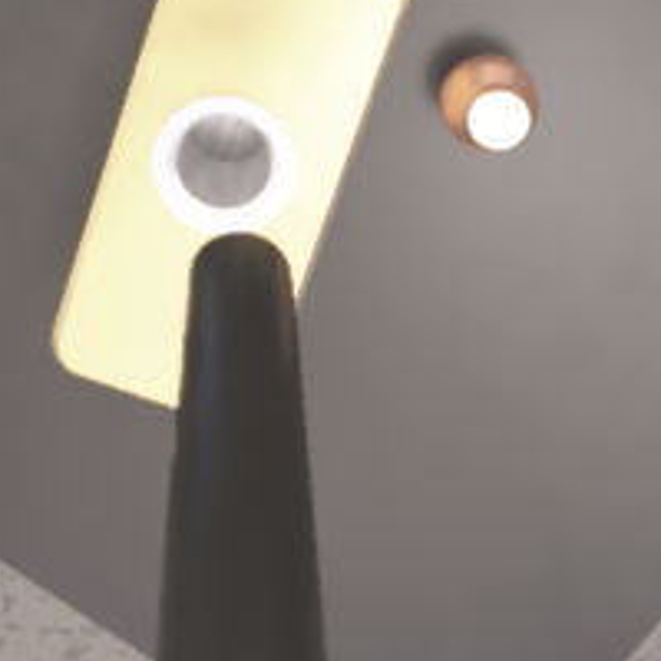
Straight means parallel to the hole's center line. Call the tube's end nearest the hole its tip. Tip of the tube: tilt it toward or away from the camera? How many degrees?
Away, 2°
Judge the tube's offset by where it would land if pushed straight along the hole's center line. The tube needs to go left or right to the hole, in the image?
Left
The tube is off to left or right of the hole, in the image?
Right
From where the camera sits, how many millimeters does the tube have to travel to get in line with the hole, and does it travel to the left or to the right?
5 mm, to the left
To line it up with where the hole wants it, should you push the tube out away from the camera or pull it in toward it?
Push out
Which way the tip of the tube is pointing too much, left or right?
It points too much to the left.
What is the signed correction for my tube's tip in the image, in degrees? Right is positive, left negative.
2°
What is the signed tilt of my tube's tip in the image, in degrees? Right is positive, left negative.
-2°
